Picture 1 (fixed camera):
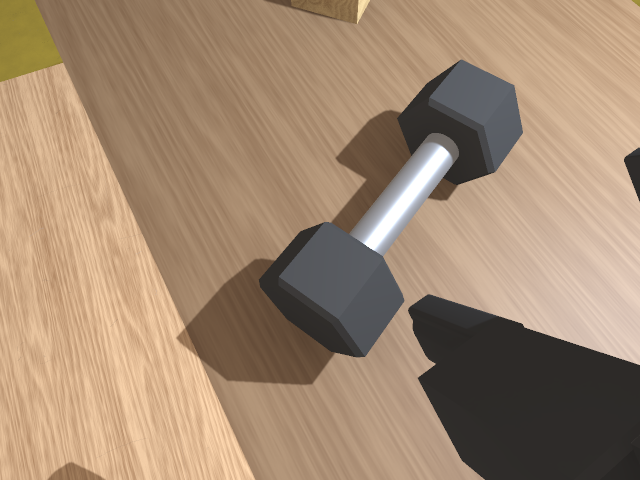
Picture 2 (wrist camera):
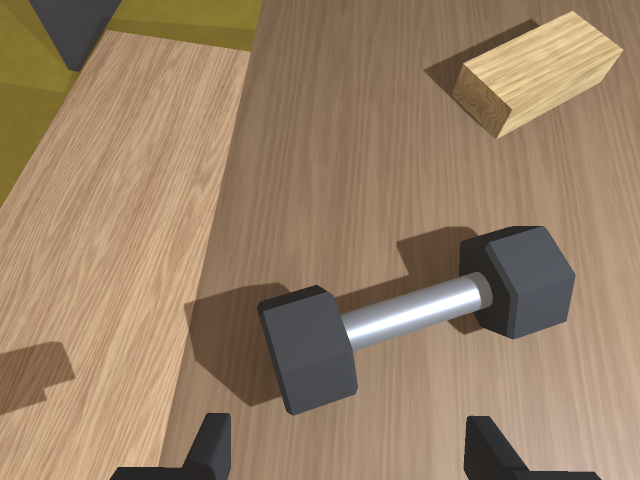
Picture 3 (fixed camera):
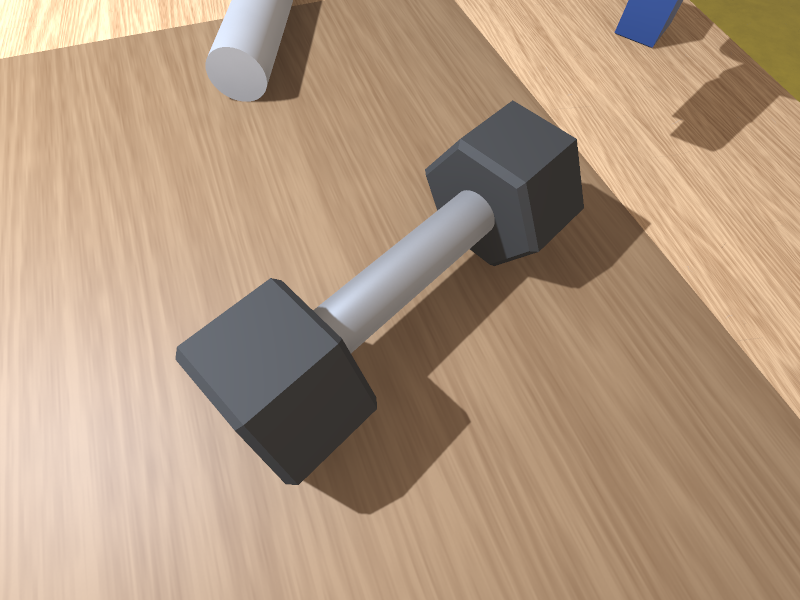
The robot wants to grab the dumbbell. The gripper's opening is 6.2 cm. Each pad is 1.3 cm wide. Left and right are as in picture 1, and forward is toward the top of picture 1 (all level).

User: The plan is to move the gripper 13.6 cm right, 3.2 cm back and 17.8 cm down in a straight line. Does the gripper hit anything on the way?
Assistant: Yes.
